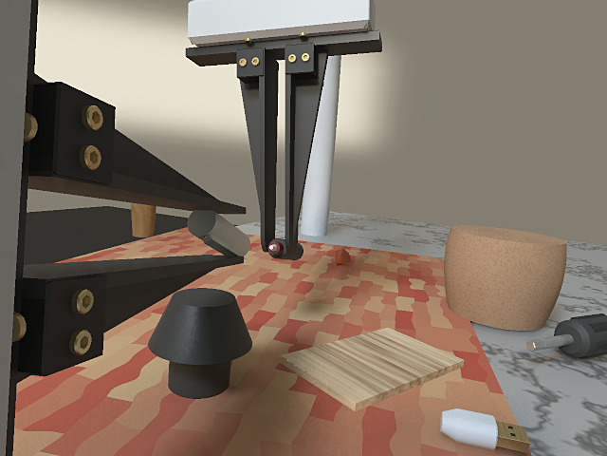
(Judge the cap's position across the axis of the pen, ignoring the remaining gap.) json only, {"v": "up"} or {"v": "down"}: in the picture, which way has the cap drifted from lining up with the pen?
{"v": "down"}

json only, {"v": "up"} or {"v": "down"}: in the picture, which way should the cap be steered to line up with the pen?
{"v": "up"}

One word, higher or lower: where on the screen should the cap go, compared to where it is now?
higher

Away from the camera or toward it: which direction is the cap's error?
Toward the camera.

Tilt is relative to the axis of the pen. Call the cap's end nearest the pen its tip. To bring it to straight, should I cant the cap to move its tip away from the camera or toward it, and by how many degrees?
Tip away from the camera, 6°

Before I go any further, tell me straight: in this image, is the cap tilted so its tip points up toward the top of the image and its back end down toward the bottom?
No

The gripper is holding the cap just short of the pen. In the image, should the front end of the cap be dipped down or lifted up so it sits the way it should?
up

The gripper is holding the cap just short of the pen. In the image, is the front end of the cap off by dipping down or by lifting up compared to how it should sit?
down
